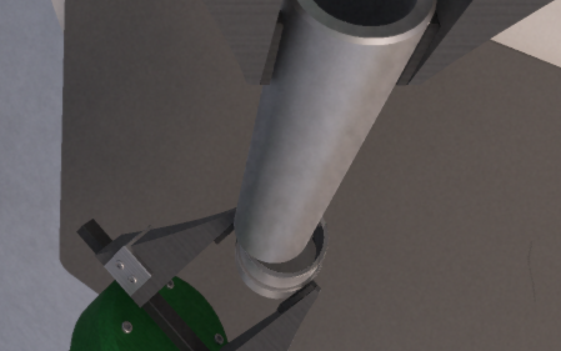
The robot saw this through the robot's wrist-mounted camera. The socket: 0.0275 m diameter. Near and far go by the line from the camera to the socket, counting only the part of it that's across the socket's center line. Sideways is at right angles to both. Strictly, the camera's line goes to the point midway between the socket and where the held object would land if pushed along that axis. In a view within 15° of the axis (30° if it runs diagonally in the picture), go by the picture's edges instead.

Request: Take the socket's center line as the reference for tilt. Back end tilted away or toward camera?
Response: away

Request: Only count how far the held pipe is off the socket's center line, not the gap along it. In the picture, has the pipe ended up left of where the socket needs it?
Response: Yes

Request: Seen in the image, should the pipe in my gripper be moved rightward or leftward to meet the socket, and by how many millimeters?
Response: Rightward, 5.2 mm
